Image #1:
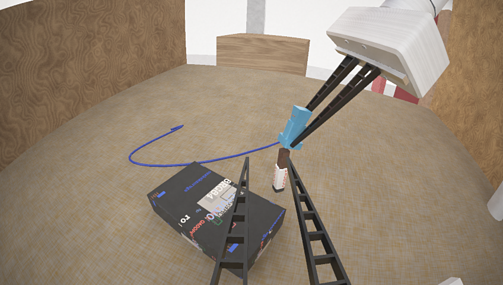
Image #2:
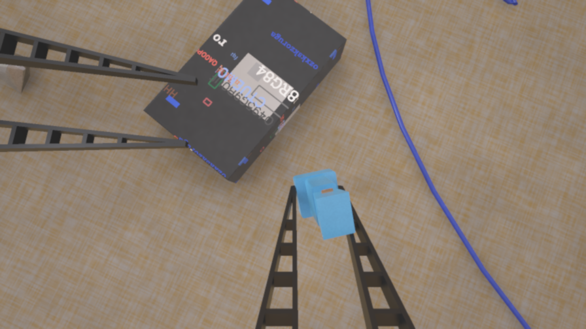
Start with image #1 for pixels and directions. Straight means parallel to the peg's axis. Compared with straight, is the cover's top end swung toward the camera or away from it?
The top end is swung away from the camera.

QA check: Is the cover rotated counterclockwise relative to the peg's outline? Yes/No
No

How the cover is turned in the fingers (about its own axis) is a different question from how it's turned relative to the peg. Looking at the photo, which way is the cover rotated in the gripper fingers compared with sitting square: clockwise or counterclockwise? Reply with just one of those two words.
counterclockwise

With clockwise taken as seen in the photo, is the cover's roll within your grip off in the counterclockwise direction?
Yes

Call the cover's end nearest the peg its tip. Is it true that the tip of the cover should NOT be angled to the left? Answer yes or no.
yes

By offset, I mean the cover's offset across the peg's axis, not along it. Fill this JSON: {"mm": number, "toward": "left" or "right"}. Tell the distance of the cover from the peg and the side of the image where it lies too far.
{"mm": 3.4, "toward": "right"}
